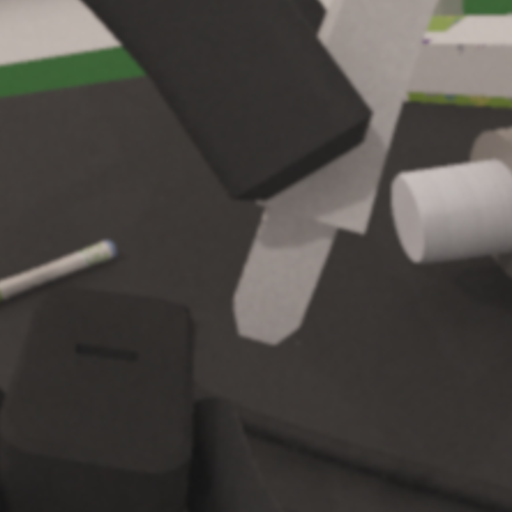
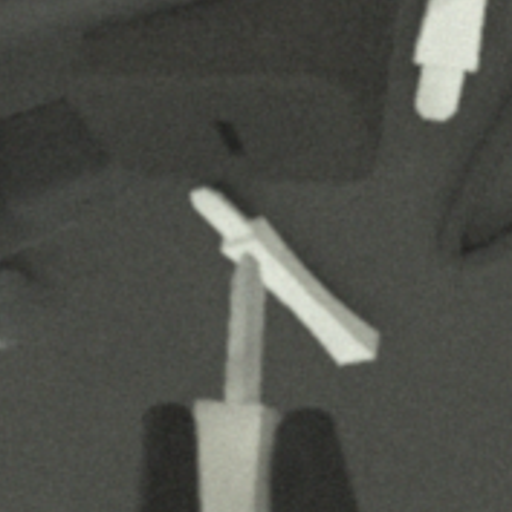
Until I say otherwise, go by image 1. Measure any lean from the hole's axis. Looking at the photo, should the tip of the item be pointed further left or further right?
It should be pointed further right.

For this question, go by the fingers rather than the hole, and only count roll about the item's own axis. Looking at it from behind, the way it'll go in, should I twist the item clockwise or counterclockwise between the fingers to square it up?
clockwise

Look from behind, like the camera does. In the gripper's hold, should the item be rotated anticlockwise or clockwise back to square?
It should be rotated clockwise by 20 degrees.

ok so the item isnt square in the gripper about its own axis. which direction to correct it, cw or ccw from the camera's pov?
cw

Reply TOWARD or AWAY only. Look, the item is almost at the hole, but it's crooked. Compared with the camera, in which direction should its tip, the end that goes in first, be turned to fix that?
AWAY

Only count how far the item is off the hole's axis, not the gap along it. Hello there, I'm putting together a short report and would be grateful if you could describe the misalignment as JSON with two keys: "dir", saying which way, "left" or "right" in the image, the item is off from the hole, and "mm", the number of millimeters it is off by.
{"dir": "right", "mm": 18.4}

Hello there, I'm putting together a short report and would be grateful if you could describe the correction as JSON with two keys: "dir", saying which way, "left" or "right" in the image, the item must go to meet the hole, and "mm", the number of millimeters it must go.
{"dir": "left", "mm": 18.4}

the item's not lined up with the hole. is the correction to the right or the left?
to the left
